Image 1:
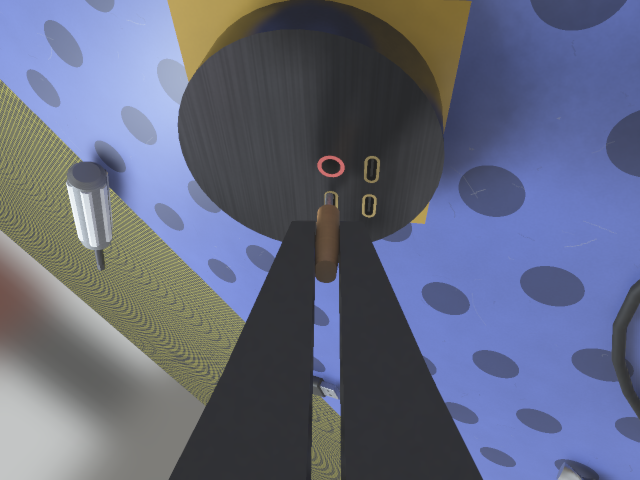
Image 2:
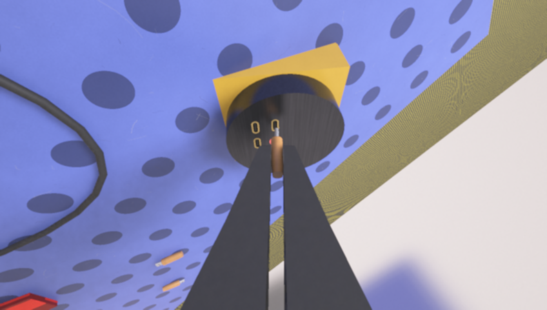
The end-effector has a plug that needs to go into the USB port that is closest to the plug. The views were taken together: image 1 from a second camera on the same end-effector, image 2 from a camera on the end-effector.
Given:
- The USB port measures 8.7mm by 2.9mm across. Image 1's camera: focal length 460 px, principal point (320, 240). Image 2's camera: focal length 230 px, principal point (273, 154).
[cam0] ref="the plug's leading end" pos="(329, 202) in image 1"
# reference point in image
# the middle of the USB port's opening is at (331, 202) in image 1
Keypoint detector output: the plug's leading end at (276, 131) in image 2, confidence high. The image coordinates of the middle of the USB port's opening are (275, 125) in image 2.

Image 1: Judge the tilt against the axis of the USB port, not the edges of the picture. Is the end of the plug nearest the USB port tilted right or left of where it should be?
left

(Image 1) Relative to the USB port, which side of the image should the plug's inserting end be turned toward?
Right

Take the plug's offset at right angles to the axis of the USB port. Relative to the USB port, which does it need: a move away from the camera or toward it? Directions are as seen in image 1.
away

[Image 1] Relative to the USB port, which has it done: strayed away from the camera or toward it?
toward

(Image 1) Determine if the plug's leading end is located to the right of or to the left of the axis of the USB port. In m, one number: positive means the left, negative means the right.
0.001

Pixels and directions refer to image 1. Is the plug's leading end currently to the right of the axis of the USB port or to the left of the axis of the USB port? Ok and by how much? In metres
Left, 0.001 m

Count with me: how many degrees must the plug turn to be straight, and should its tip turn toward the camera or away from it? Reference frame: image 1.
6.2 degrees, toward the camera.

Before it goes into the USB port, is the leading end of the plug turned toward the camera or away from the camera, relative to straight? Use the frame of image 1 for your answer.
away
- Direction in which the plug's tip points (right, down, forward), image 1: [0.04, -0.68, 0.73]
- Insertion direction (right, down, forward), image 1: [0.15, -0.74, 0.65]
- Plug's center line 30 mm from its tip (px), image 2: (277, 174)
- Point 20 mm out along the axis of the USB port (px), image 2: (279, 150)
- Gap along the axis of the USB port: 0.003 m
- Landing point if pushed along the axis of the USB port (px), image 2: (275, 128)
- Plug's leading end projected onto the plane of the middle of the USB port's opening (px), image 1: (330, 196)

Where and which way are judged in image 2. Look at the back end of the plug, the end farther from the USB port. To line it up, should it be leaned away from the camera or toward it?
Toward it

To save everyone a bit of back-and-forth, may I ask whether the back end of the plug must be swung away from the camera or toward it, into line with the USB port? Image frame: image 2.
Toward
